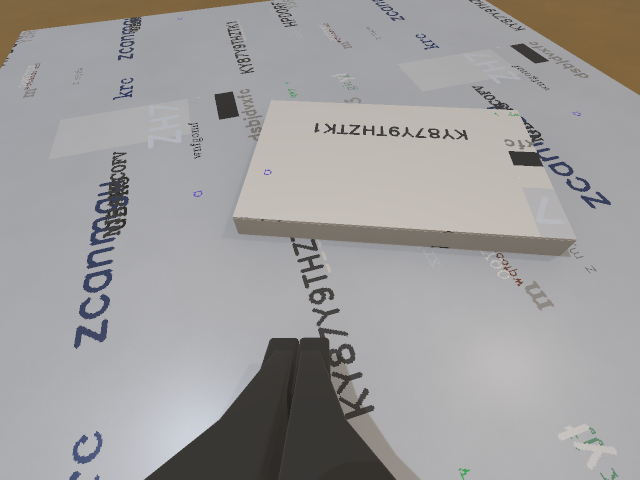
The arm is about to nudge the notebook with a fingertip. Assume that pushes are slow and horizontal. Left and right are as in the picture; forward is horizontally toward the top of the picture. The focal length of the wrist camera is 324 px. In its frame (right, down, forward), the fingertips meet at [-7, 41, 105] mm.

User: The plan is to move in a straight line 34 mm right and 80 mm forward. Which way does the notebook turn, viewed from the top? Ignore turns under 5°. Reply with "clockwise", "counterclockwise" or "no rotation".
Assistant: no rotation

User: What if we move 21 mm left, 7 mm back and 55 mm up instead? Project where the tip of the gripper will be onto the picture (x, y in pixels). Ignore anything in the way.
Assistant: [160, 317]
